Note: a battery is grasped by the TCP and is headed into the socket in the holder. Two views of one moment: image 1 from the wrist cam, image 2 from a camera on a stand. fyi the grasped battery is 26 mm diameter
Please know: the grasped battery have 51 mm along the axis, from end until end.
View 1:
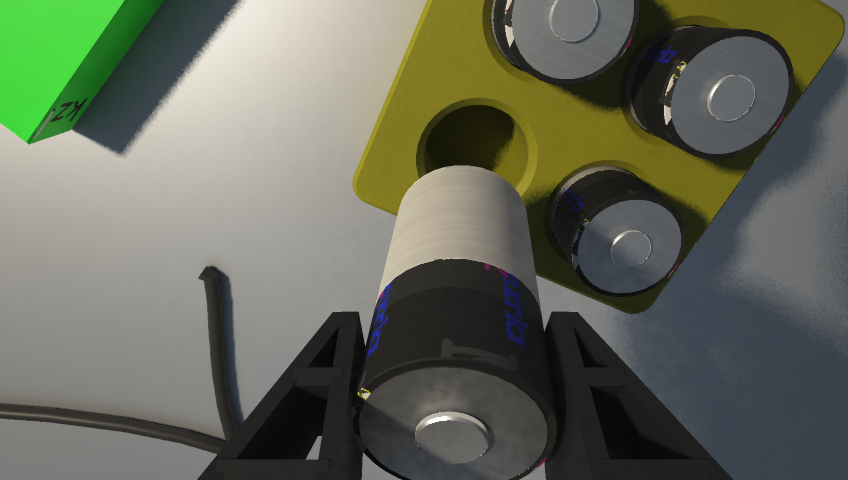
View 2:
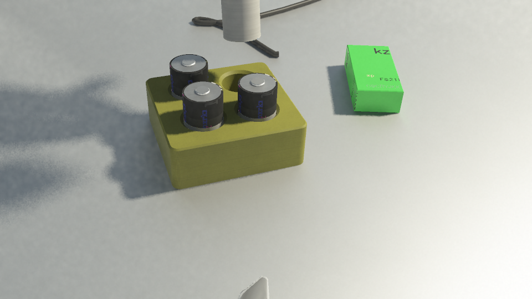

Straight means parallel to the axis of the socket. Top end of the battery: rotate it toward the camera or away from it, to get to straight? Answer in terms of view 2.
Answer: Toward
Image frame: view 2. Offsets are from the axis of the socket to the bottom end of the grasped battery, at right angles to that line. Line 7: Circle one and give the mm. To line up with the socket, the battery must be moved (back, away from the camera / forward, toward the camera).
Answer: Forward, toward the camera, 7 mm
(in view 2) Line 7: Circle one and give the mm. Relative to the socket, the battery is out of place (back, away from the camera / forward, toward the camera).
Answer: Back, away from the camera, 7 mm
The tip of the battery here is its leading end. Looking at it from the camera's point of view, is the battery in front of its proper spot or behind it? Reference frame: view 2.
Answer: behind
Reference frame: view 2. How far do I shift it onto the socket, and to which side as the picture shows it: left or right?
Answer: 1 mm to the left
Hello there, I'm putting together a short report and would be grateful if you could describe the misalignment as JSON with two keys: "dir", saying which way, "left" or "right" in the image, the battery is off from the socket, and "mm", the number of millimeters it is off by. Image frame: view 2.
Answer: {"dir": "right", "mm": 1}
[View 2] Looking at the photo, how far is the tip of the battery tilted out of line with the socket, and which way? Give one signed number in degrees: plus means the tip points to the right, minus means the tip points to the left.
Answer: 3°
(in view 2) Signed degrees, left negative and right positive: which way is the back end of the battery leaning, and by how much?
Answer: -3°
